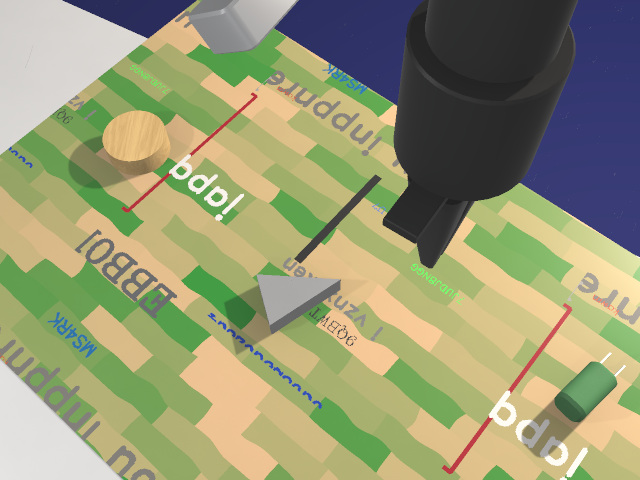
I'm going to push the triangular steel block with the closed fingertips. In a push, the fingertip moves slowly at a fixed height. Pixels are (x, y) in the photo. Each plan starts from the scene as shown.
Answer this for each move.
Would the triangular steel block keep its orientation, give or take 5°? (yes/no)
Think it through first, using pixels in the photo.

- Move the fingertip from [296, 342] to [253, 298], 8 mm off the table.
Center of mass: [289, 297]
Looking along the push, its line passes 20 mm left of the center of mass.
Pushing on the left turns it clockwise.
Answer: no

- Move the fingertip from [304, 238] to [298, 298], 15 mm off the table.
Center of mass: [289, 297]
Looking along the push, its line passes 7 mm left of the center of mass.
Pushing on the left turns it clockwise.
Answer: no

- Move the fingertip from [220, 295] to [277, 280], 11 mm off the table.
Center of mass: [289, 297]
Looking along the push, its line passes 16 mm left of the center of mass.
Pushing on the left turns it clockwise.
Answer: no

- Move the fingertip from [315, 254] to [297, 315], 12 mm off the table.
Center of mass: [289, 297]
Looking along the push, its line passes 10 mm left of the center of mass.
Pushing on the left turns it clockwise.
Answer: no

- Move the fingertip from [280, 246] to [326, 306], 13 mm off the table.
Center of mass: [289, 297]
Looking along the push, its line passes 18 mm left of the center of mass.
Pushing on the left turns it clockwise.
Answer: no
